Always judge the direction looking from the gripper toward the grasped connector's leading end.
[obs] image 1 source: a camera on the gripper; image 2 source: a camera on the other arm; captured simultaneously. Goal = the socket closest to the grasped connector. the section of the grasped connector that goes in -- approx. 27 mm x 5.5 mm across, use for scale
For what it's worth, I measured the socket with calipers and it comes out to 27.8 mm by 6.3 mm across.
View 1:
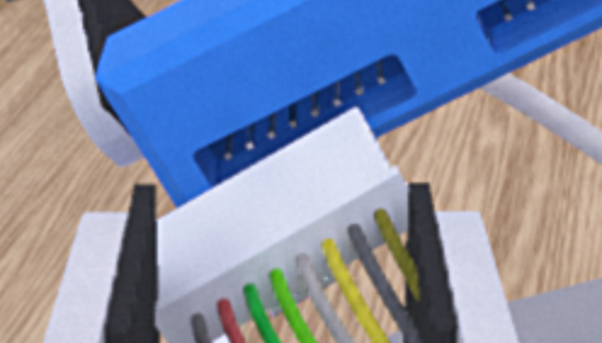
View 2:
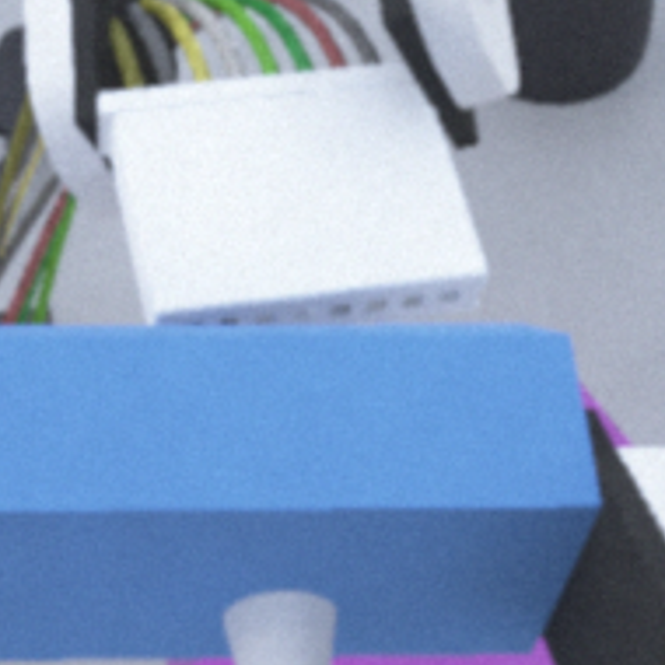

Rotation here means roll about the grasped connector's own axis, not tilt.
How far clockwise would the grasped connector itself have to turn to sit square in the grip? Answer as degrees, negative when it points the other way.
28.9

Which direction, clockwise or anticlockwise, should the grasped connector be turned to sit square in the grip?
Clockwise
